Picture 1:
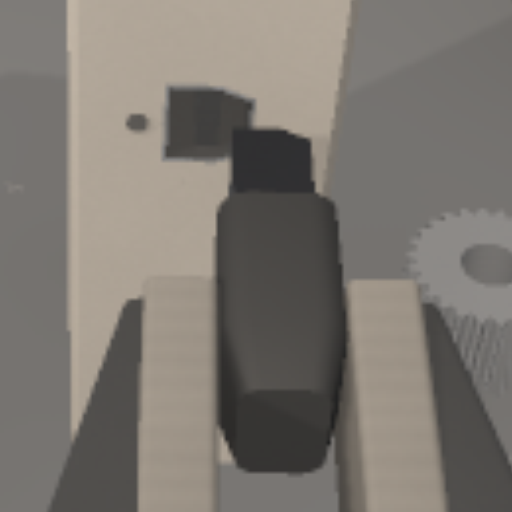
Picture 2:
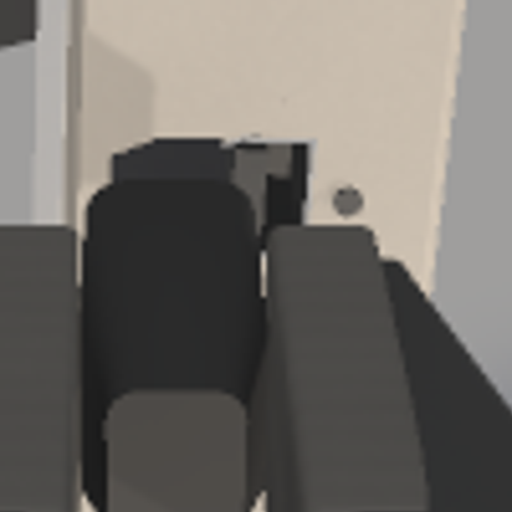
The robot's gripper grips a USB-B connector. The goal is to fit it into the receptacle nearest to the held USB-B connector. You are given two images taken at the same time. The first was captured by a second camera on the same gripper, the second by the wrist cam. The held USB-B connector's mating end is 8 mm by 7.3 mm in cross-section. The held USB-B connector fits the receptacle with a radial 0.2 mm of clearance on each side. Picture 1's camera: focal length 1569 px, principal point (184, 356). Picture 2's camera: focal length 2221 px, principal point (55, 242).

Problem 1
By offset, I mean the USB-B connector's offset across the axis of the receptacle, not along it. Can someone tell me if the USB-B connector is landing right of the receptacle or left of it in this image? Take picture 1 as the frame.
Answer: It's landing right of it.
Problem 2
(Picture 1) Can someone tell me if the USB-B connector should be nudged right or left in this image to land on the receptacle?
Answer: It should be nudged left.
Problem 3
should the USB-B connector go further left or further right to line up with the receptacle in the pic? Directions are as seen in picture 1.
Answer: further left
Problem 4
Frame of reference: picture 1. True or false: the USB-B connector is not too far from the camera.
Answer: False
